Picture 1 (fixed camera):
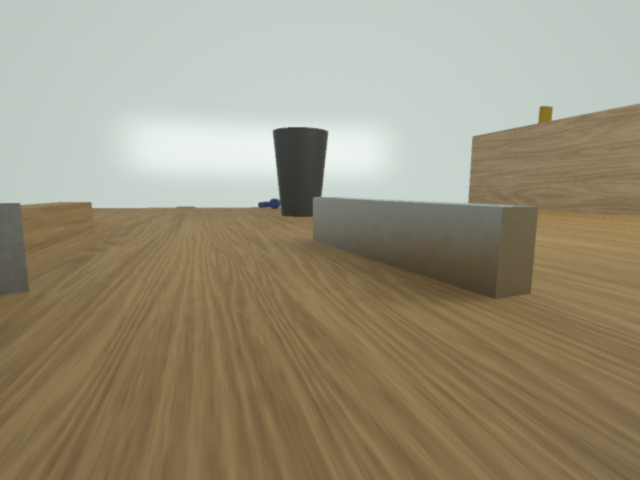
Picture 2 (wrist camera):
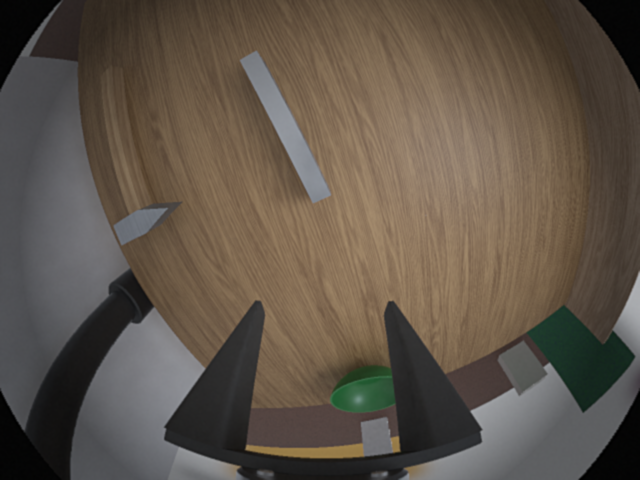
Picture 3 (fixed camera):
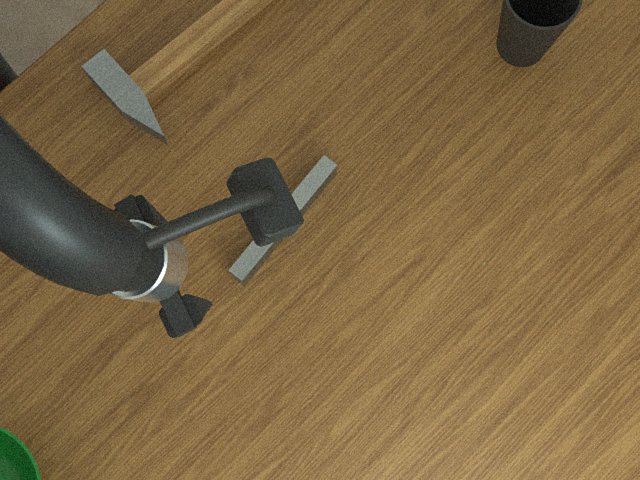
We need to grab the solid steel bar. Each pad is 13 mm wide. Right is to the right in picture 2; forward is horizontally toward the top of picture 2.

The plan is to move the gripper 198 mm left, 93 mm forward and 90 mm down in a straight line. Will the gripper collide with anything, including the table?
No.
